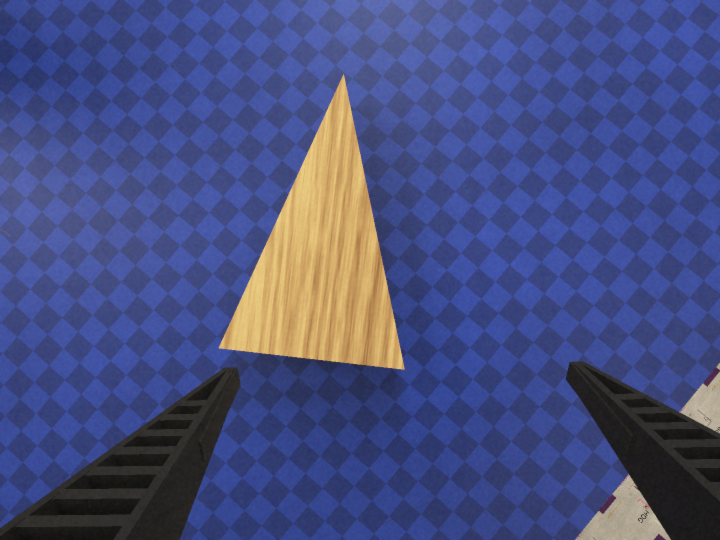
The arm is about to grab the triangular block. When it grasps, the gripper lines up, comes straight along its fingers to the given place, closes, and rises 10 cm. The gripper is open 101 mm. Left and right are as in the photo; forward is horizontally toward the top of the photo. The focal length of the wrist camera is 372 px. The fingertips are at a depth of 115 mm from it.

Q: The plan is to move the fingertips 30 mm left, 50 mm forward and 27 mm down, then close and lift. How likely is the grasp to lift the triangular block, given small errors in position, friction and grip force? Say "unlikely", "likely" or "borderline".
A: borderline

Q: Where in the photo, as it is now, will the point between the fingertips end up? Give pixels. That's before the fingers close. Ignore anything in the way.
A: (316, 226)

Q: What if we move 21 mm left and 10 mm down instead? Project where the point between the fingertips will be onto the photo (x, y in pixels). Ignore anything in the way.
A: (336, 365)

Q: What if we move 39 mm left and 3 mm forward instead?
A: (275, 364)

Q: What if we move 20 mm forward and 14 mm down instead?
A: (397, 305)

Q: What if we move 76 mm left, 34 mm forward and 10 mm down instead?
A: (175, 264)

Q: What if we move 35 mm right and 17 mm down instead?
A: (496, 362)

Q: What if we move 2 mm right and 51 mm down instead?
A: (396, 346)
